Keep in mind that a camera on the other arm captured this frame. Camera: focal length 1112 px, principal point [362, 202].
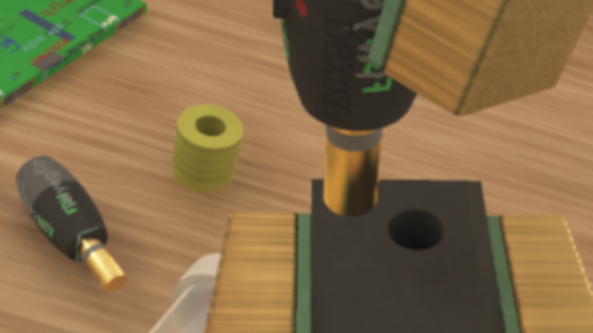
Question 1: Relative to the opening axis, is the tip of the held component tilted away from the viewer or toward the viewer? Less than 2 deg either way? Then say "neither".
neither
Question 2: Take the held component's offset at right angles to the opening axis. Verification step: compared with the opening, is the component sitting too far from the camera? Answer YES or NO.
NO
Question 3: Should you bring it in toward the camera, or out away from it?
Out away from it
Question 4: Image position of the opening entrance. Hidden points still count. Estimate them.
[415, 229]
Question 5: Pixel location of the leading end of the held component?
[350, 198]
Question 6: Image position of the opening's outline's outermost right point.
[444, 232]
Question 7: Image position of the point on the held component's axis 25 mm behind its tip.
[360, 12]
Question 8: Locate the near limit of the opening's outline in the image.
[414, 250]
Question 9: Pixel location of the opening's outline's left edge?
[387, 227]
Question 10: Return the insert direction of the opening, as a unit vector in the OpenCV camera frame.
[-0.05, 0.71, 0.70]
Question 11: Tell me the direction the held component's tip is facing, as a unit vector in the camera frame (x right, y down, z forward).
[-0.05, 0.71, 0.70]
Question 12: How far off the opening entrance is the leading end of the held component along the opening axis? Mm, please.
9.9 mm
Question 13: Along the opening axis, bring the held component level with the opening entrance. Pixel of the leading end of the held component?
[347, 258]
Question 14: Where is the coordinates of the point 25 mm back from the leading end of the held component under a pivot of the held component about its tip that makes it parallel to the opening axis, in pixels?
[360, 12]
